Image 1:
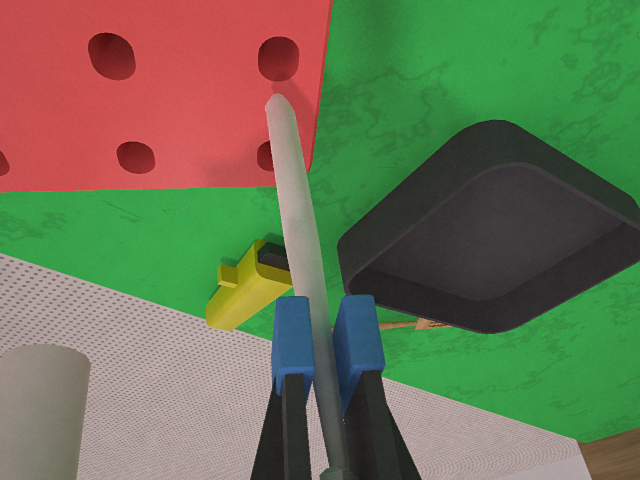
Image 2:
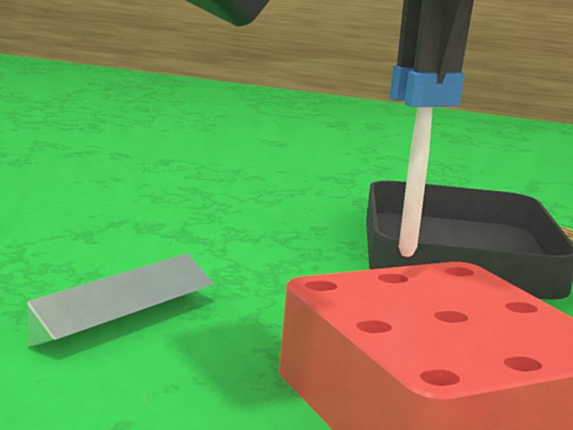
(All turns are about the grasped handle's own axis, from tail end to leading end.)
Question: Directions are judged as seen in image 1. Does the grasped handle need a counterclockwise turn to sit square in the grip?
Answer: No
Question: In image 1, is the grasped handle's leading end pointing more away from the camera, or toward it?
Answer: Away
